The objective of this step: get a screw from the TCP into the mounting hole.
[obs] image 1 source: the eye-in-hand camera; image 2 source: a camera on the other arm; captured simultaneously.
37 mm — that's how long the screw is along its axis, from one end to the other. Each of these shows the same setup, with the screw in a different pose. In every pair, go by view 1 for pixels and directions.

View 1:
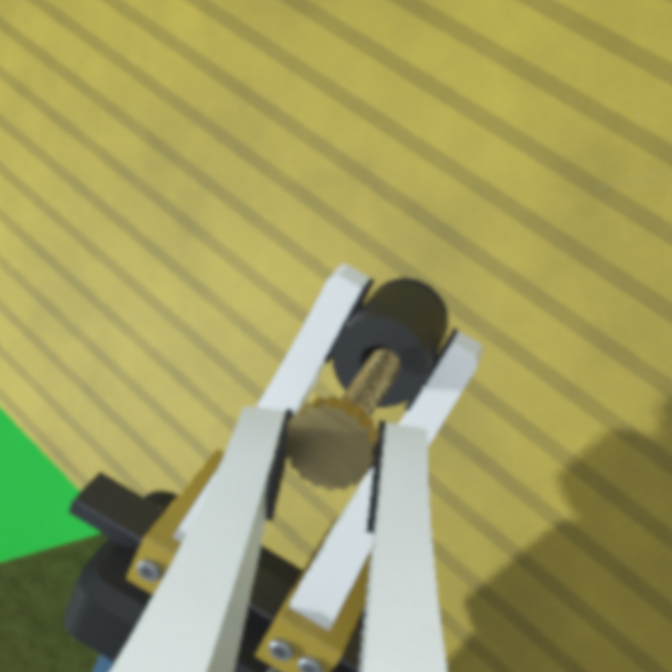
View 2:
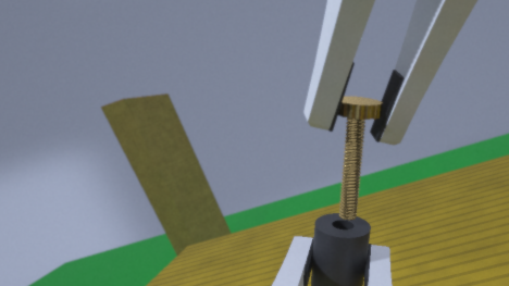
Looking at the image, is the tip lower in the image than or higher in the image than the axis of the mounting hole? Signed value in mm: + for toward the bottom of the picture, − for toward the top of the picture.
-0.9

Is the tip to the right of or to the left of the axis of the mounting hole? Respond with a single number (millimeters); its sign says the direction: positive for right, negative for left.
1.9

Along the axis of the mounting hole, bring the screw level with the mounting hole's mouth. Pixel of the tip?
(388, 359)

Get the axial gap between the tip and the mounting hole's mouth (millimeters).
2.4

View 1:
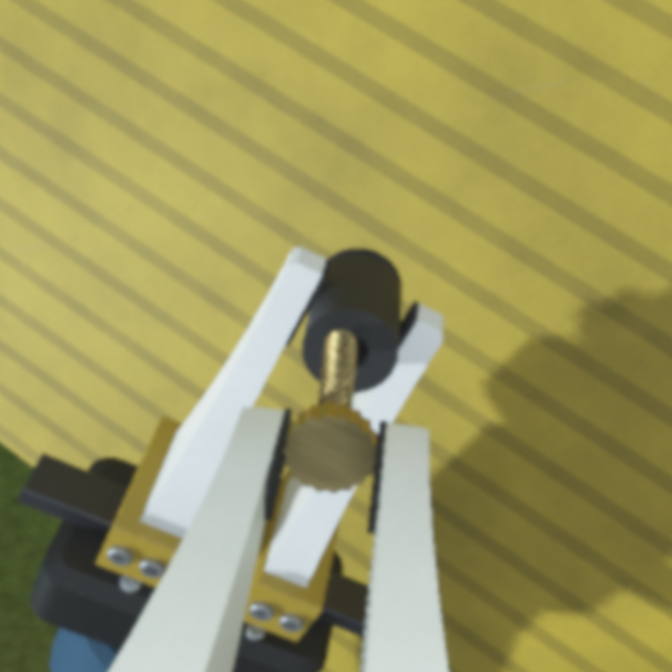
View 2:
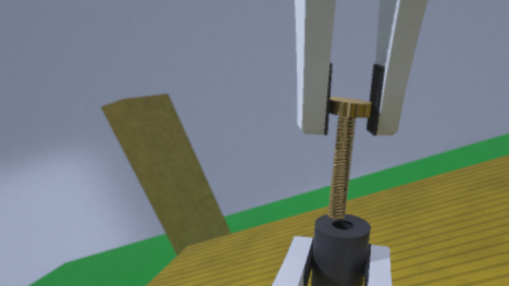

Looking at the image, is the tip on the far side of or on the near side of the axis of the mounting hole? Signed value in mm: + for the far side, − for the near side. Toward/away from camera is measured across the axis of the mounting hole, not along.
-2.7

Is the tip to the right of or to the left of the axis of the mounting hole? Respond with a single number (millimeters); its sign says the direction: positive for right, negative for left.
-1.8

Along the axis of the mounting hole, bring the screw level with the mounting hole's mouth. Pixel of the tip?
(341, 339)

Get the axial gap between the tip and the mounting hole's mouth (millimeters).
1.8
